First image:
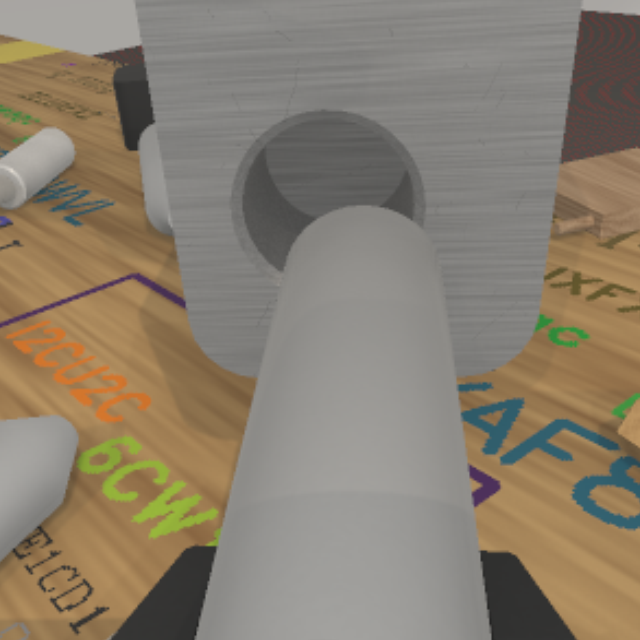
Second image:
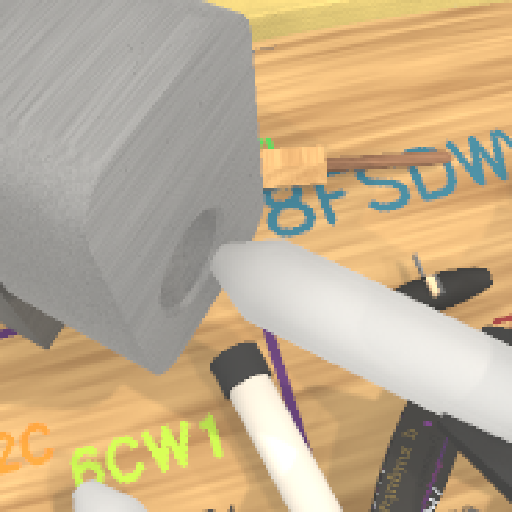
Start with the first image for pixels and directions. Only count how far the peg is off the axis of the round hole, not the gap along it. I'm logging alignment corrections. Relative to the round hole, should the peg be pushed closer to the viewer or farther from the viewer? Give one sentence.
It should be pushed closer to the viewer.
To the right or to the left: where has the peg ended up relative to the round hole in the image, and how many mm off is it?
To the right, 6.5 mm
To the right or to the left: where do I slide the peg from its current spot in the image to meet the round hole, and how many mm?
To the left, 6.5 mm
